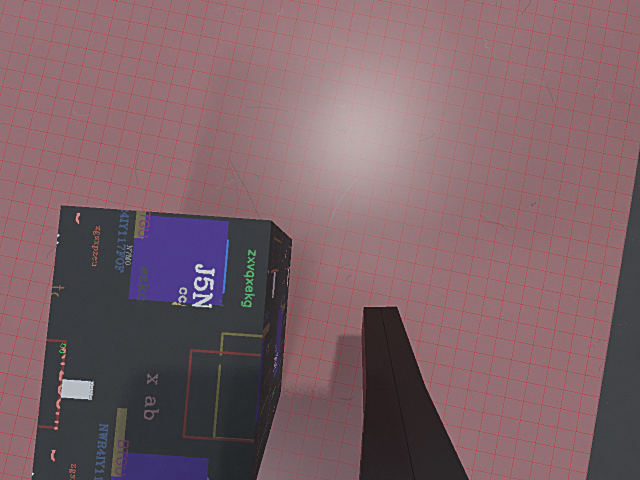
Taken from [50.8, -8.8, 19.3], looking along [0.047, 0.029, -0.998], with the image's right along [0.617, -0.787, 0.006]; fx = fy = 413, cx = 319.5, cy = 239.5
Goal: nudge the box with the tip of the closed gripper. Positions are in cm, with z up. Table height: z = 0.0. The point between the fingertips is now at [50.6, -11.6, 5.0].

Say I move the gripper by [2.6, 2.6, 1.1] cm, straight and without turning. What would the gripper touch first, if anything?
Nothing
